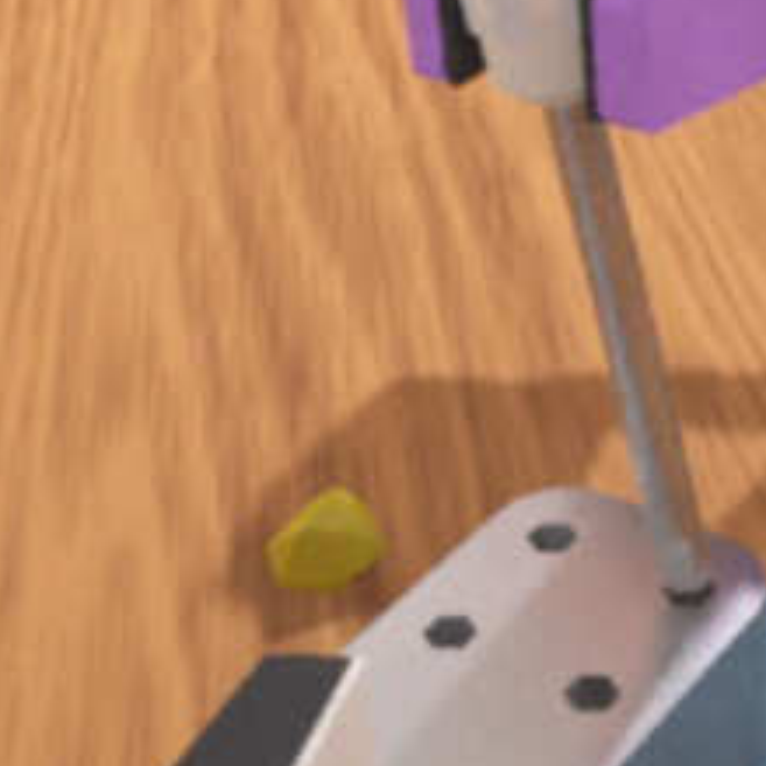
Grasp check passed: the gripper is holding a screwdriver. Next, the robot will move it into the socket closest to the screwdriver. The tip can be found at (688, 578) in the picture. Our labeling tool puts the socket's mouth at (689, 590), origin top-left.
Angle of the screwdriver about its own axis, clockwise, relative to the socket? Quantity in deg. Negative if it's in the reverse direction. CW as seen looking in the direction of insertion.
0
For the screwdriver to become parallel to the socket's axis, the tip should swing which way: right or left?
Left
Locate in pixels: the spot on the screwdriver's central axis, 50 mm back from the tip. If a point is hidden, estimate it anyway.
(617, 288)
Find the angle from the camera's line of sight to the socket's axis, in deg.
50°
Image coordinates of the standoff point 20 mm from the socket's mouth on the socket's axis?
(685, 479)
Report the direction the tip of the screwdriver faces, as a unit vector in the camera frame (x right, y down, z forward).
[0.20, 0.84, 0.50]
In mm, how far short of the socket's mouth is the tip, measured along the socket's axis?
2.1 mm
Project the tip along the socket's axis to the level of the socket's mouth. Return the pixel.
(689, 590)
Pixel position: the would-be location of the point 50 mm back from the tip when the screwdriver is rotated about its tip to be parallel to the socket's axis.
(678, 281)
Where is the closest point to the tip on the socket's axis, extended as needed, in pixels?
(689, 578)
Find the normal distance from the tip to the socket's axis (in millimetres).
0.1 mm
